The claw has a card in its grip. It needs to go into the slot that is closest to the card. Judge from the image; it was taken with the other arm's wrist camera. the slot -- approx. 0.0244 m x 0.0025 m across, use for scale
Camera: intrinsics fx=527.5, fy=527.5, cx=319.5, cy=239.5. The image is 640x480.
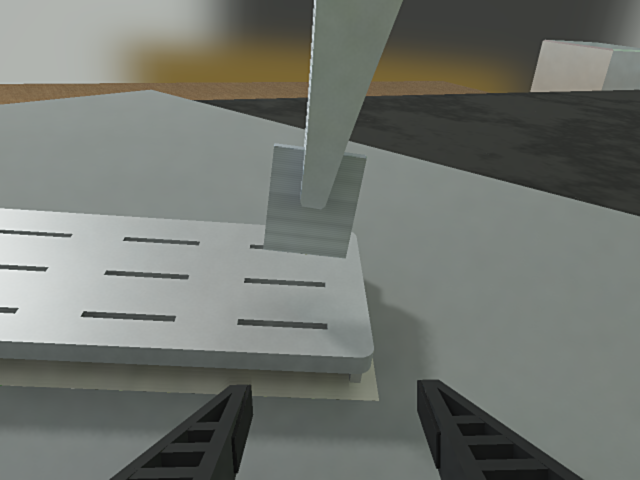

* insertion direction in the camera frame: [-0.09, 0.85, 0.52]
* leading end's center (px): (304, 252)
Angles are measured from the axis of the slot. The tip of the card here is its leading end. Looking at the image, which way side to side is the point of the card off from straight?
Left
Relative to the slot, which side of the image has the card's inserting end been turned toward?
Left
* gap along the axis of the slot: 11.4 mm
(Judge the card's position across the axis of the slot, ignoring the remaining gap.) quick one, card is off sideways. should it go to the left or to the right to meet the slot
to the left
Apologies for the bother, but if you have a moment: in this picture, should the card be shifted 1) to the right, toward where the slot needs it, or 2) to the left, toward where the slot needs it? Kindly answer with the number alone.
2
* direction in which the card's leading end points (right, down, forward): [-0.14, 0.83, 0.53]
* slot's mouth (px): (285, 282)
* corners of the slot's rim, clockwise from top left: (244, 277), (325, 282), (325, 287), (243, 282)
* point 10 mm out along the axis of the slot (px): (286, 254)
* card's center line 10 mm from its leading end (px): (309, 223)
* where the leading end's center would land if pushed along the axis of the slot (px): (302, 284)
